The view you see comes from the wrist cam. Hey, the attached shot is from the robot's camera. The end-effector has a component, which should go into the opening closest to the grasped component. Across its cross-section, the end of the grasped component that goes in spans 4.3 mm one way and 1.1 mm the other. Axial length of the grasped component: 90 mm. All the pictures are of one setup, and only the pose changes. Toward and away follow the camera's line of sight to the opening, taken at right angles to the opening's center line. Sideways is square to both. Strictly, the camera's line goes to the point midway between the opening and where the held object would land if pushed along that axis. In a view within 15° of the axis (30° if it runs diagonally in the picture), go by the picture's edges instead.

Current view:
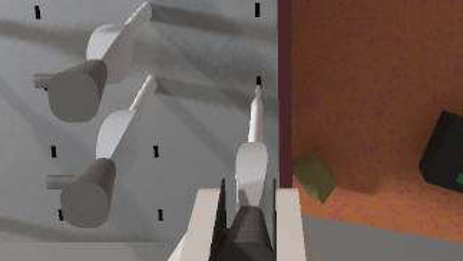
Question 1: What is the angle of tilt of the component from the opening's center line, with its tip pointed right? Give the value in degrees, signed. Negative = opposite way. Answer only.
0.0
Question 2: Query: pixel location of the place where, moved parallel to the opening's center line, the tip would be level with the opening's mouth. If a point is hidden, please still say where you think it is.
(258, 82)
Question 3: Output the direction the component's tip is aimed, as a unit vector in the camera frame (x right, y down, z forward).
[0.04, -0.25, 0.97]

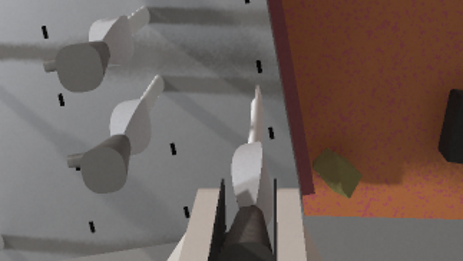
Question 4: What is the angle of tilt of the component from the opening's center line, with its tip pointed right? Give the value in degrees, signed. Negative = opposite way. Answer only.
0.6
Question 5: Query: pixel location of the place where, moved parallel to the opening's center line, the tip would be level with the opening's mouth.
(259, 75)
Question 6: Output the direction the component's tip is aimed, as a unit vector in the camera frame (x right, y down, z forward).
[0.04, -0.25, 0.97]

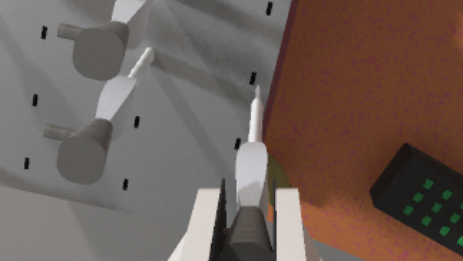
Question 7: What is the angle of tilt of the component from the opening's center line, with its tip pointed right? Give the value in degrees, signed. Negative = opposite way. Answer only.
0.0
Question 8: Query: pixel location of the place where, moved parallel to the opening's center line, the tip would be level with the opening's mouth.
(259, 79)
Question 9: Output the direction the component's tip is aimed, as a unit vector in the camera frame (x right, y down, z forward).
[0.04, -0.25, 0.97]

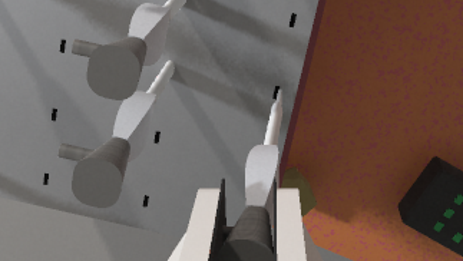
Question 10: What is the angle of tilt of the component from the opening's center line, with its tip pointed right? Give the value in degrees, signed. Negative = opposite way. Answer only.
2.5
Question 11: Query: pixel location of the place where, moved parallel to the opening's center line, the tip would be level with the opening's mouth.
(280, 91)
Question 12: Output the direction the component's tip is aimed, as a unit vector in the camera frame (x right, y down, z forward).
[0.12, -0.23, 0.97]

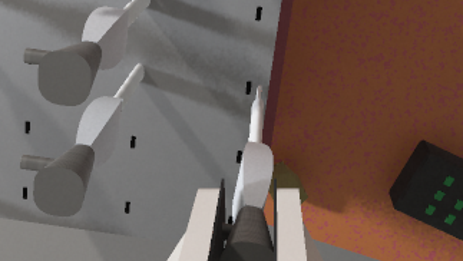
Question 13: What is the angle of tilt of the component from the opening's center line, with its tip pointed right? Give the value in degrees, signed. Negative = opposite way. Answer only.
-0.5
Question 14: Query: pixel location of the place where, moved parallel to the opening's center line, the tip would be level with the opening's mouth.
(258, 88)
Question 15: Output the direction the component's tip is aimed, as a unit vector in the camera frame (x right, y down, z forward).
[0.04, -0.25, 0.97]

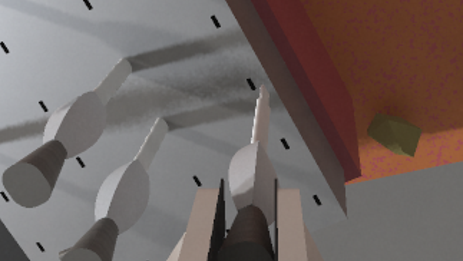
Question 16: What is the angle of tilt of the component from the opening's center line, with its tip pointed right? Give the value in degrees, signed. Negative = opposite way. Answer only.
-2.2
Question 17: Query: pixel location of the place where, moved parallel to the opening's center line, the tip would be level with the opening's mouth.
(267, 77)
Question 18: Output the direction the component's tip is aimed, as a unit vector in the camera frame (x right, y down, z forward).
[0.06, -0.26, 0.96]

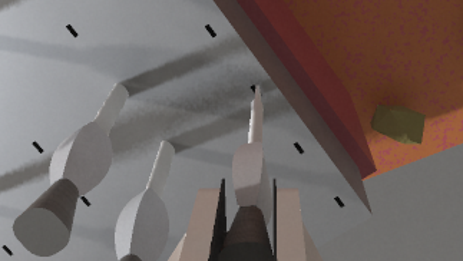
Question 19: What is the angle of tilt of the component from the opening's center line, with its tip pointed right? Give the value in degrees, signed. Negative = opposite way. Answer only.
1.1
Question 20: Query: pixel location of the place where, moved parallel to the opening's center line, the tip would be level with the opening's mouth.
(258, 89)
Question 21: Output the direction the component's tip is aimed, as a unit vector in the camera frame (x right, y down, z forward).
[0.04, -0.25, 0.97]

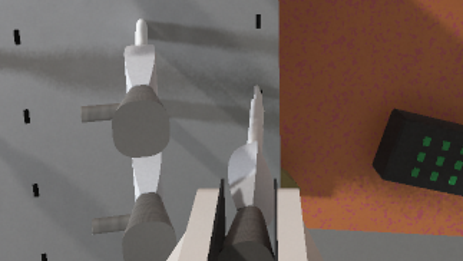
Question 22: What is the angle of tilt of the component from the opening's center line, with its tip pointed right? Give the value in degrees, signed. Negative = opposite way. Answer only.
11.2
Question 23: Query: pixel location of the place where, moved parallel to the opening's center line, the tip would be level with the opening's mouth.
(258, 90)
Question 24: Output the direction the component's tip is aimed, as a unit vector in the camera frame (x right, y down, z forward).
[0.04, -0.25, 0.97]
